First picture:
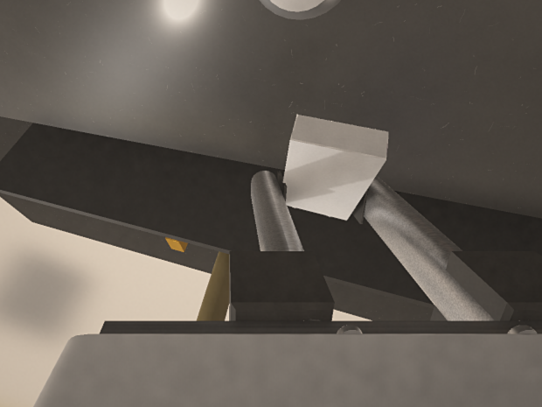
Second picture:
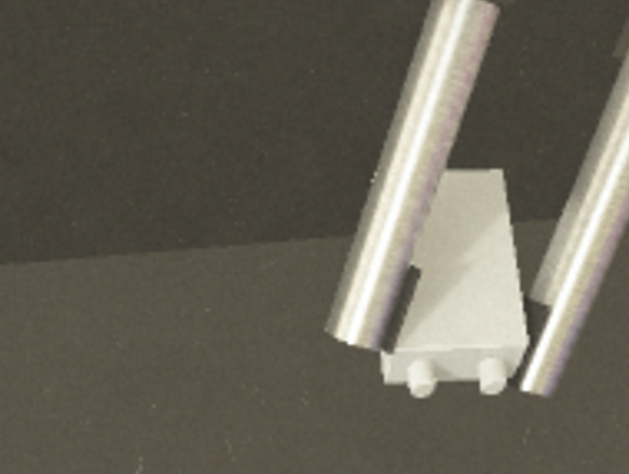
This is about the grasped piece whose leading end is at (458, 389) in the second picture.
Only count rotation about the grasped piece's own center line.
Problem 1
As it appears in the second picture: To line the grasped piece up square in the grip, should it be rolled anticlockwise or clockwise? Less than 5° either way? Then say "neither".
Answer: Clockwise
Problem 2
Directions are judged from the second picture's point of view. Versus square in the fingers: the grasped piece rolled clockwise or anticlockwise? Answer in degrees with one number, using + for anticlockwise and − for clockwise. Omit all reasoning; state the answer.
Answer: 18
